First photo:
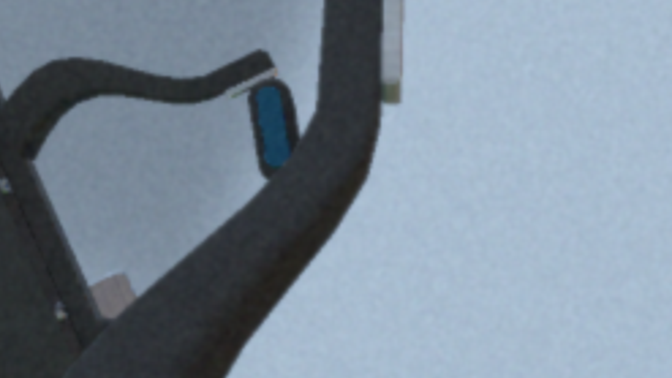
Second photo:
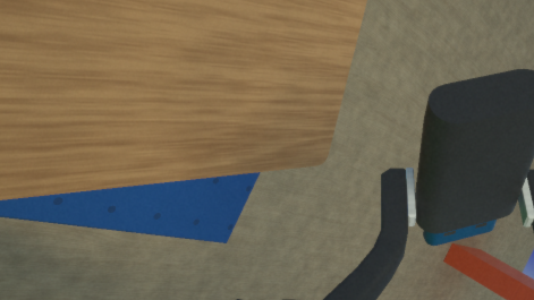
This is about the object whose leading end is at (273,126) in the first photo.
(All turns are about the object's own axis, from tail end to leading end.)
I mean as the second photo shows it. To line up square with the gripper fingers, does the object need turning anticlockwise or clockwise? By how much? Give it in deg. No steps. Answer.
Clockwise, 16.5°

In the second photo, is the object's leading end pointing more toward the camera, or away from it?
Away

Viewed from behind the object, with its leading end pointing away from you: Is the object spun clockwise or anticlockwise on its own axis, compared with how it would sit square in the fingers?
Anticlockwise
